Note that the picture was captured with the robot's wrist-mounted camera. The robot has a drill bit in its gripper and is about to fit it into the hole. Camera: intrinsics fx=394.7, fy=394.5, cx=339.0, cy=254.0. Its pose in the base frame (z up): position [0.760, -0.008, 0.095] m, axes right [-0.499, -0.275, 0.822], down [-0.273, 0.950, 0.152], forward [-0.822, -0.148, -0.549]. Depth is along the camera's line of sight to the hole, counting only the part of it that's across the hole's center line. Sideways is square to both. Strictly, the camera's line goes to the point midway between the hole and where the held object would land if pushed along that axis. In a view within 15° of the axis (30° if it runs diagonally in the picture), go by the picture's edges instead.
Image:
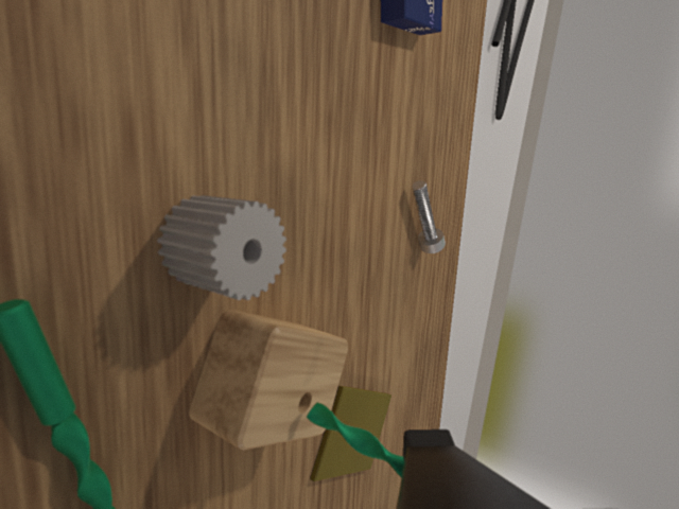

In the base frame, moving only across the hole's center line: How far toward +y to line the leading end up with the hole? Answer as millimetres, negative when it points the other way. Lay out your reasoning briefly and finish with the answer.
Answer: Move toward the bottom of the picture ≈ -1.0 mm, along [0.26, 0.97, 0.00]
Move away from the viewer ≈ 1.0 mm, along [-0.97, 0.26, 0.00]
y: -1.0 × 0.97 + 1.0 × 0.26 = -0.7 mm
Final answer: -0.7

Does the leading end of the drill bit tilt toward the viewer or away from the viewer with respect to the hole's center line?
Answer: Toward

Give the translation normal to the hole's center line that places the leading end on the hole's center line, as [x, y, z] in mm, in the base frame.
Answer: [-1.3, -0.7, 0.0]

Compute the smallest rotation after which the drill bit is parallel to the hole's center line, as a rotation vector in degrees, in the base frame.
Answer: [8, 9, 0]

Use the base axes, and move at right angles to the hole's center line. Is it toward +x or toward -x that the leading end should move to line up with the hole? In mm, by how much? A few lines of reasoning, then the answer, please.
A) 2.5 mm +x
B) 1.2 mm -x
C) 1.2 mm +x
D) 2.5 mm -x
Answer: Move toward the bottom of the picture ≈ -1.0 mm, along [0.26, 0.97, 0.00]
Move away from the viewer ≈ 1.0 mm, along [-0.97, 0.26, 0.00]
x: -1.0 × 0.26 + 1.0 × -0.97 = -1.2 mm
Final answer: B

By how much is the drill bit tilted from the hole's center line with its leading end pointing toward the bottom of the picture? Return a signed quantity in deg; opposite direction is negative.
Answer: -6

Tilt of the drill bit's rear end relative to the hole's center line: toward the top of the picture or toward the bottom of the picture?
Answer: Down

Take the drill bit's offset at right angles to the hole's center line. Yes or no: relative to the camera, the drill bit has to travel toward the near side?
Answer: No

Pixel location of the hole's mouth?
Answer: [305, 402]

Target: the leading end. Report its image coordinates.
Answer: [312, 409]

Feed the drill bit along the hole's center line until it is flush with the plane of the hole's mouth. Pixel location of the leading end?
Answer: [302, 405]
